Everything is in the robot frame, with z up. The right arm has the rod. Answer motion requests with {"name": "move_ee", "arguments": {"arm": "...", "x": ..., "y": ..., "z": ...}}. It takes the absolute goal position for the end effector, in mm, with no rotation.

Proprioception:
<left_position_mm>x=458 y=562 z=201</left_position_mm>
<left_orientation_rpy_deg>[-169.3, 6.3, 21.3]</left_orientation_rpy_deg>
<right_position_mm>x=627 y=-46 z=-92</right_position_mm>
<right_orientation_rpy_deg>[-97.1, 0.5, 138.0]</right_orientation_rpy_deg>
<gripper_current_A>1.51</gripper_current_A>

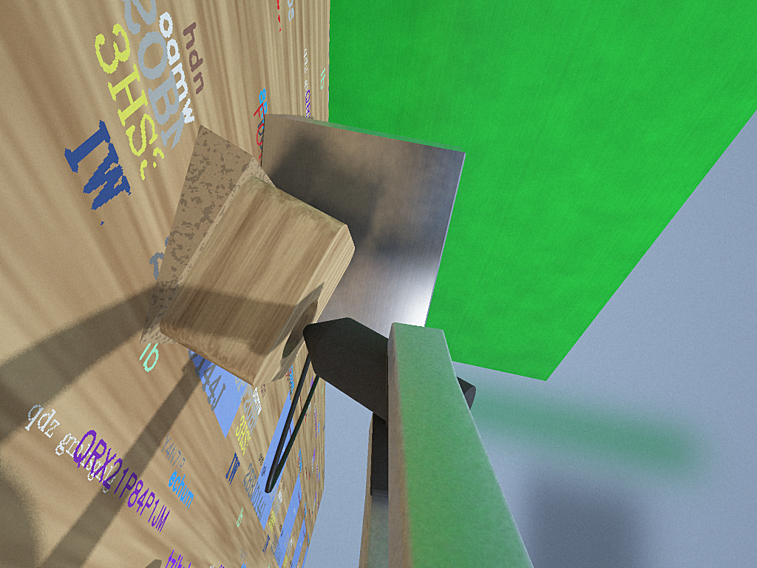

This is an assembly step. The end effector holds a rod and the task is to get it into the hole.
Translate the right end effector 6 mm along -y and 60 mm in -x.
{"name": "move_ee", "arguments": {"arm": "right", "x": 567, "y": -52, "z": -92}}
